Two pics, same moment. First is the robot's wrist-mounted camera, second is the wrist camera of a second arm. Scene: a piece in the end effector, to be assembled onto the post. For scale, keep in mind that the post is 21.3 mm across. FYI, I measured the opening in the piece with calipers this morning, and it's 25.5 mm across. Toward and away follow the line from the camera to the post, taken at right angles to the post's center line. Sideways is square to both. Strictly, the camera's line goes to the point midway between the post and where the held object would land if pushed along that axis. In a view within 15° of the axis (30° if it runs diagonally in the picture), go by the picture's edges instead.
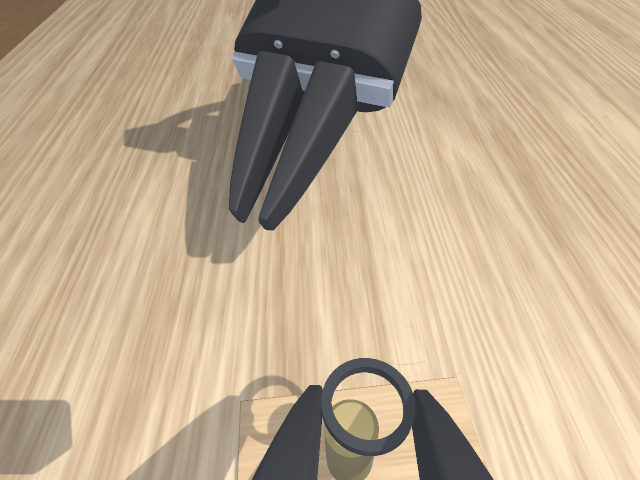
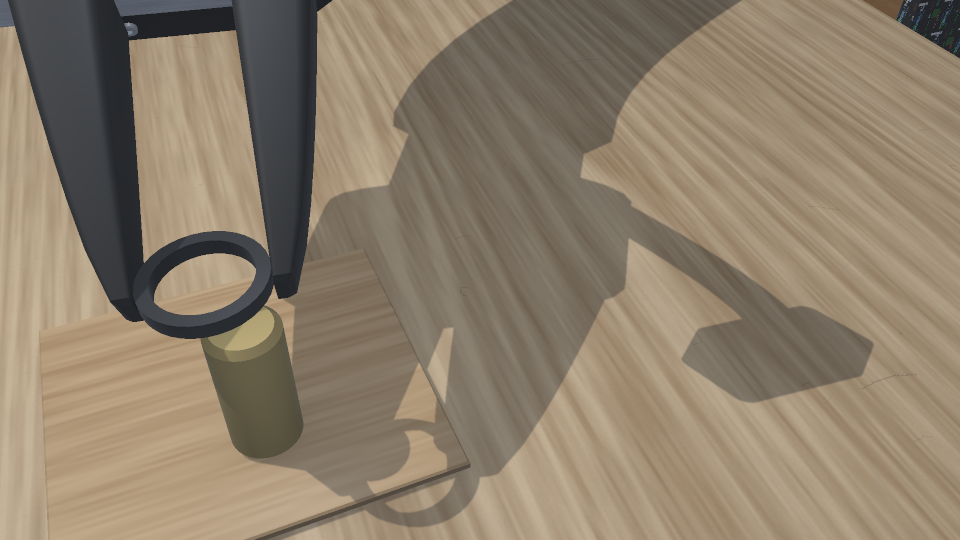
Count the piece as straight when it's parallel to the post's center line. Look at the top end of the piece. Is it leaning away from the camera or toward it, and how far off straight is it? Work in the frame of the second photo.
Toward the camera, 2 degrees
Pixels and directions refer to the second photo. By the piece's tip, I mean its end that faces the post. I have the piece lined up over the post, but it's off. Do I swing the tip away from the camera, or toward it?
Toward the camera.
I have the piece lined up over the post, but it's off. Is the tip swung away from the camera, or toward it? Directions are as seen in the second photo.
Away from the camera.
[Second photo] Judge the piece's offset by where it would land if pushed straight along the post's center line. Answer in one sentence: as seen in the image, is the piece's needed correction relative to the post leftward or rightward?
Its needed correction is rightward.
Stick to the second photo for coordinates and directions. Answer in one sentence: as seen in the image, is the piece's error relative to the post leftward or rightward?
Its error is leftward.
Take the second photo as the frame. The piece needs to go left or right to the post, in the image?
Right
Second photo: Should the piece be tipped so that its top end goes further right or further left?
right
